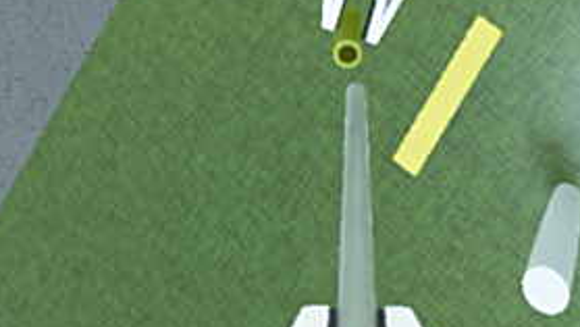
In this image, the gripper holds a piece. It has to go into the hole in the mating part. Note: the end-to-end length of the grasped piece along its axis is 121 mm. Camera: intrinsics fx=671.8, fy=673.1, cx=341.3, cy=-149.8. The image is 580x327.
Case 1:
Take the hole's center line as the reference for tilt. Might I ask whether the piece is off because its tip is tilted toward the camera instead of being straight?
No
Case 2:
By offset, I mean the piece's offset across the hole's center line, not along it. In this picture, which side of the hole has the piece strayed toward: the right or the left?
It has strayed toward the right.
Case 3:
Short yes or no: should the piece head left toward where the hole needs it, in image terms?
Yes
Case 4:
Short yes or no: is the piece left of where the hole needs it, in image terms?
No
